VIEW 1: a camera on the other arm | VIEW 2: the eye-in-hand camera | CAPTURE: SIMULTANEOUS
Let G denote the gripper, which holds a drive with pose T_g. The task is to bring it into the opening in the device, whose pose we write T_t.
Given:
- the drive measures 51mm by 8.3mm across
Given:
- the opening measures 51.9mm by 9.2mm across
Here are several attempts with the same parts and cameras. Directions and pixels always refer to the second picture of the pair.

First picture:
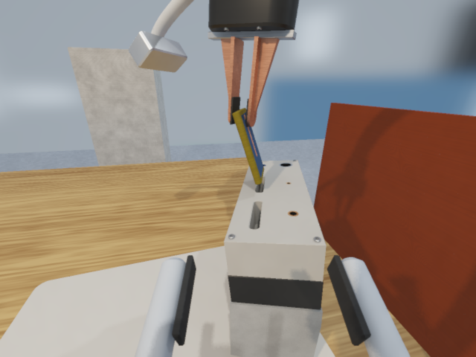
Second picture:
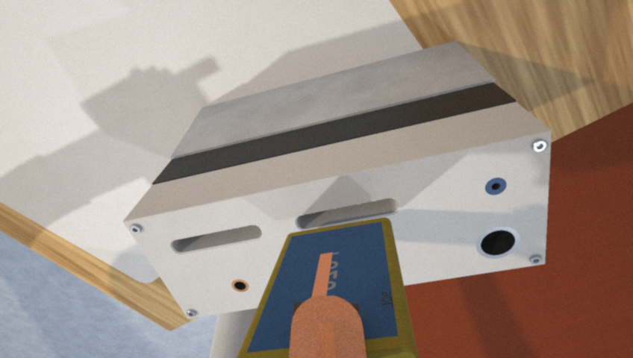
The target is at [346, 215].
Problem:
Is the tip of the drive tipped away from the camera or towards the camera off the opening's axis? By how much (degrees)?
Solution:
14° away

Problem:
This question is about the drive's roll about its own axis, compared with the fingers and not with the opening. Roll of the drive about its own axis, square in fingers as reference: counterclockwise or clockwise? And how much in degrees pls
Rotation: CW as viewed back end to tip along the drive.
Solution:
19° counterclockwise

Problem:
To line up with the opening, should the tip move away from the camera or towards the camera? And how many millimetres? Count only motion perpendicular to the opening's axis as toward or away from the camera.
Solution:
1 mm towards

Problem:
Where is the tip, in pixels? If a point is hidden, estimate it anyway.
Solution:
[338, 232]

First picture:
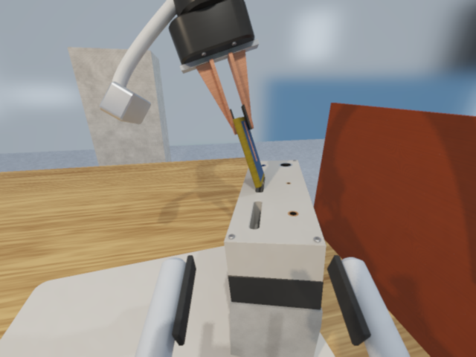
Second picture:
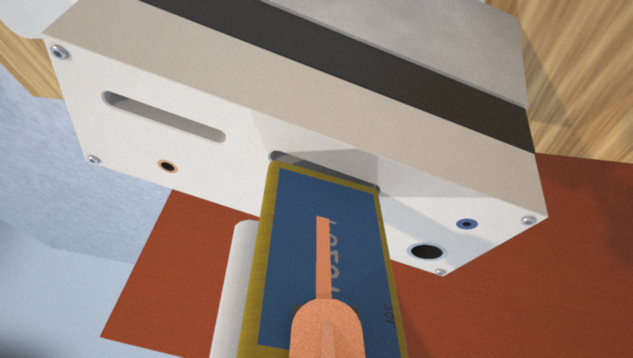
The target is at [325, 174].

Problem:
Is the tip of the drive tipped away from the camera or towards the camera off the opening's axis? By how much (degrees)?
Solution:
14° away

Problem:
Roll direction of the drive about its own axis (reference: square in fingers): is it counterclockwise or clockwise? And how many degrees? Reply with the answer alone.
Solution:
18° clockwise

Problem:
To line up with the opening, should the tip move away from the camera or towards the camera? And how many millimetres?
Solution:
0 mm

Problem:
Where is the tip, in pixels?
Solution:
[324, 180]

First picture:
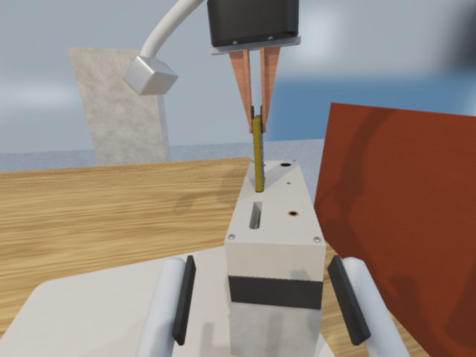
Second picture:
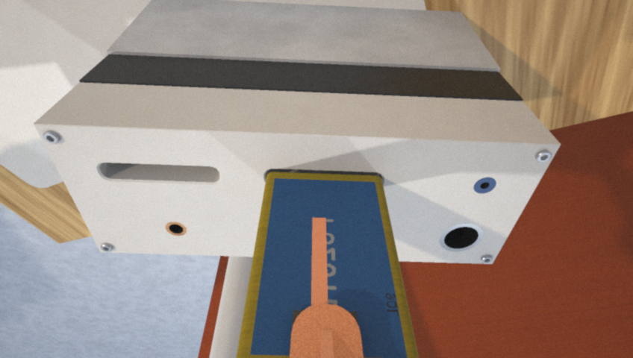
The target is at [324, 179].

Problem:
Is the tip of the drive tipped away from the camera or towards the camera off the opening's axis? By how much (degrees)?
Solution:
0°

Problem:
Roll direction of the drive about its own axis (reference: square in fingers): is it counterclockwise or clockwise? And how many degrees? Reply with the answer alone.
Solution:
0°

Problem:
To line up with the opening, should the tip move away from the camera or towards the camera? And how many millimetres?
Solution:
0 mm

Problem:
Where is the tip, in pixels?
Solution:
[324, 179]

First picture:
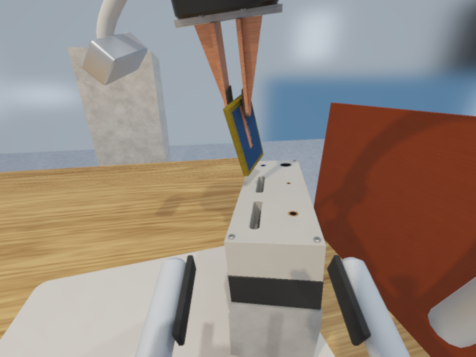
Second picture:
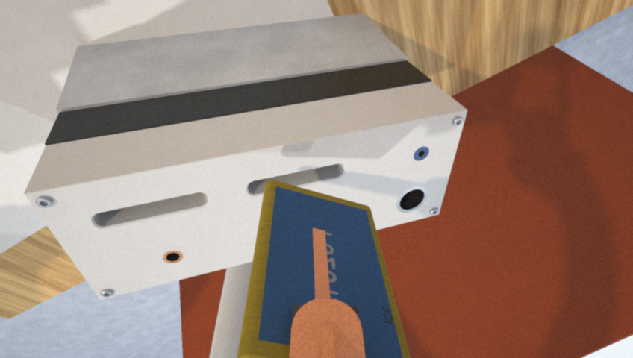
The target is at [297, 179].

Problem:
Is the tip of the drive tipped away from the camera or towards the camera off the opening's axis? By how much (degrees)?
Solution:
12° away

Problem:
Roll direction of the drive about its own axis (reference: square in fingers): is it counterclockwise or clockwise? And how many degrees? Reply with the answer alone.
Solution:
17° clockwise

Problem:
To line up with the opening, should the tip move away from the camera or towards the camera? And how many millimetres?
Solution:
6 mm away

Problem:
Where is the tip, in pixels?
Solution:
[318, 199]

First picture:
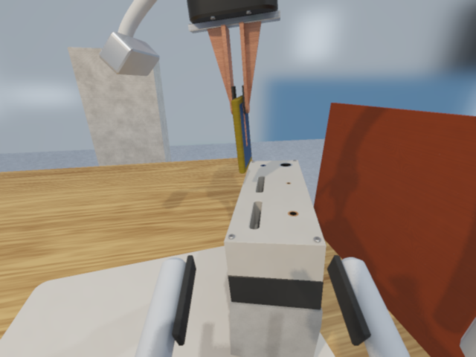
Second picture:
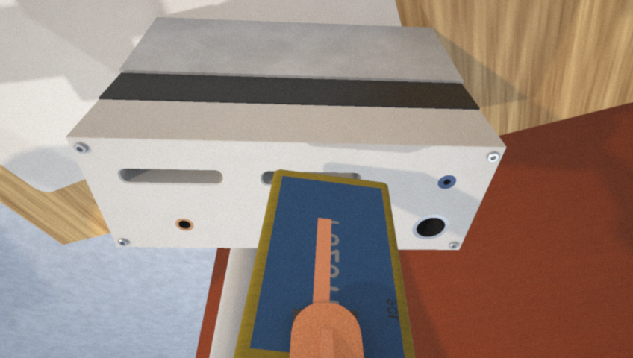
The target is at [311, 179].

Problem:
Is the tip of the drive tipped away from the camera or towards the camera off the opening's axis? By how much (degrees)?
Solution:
1° away

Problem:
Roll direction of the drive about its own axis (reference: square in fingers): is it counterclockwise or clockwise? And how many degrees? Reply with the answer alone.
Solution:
5° clockwise

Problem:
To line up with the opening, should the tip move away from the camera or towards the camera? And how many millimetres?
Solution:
18 mm away

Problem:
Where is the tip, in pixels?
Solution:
[330, 182]

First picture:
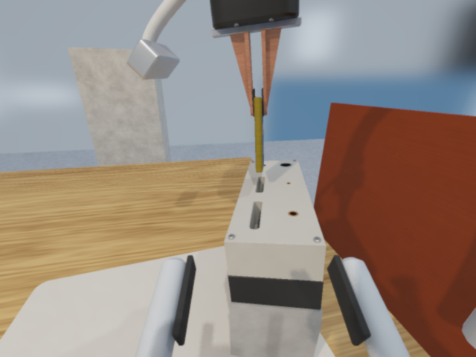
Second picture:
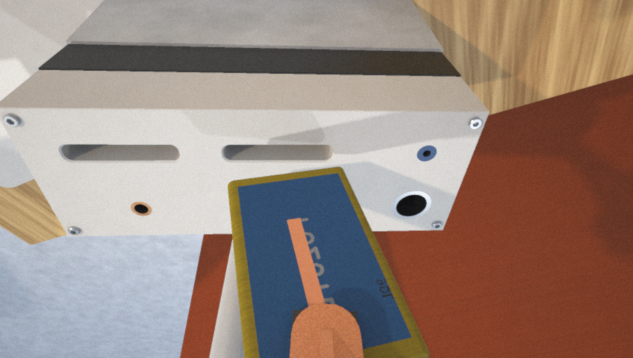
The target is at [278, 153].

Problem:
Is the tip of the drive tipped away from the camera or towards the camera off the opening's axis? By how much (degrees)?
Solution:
0°

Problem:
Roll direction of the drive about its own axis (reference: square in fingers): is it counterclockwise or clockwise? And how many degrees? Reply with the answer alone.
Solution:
1° counterclockwise

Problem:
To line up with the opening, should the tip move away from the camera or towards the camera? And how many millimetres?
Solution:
0 mm

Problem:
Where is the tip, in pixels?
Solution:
[287, 179]
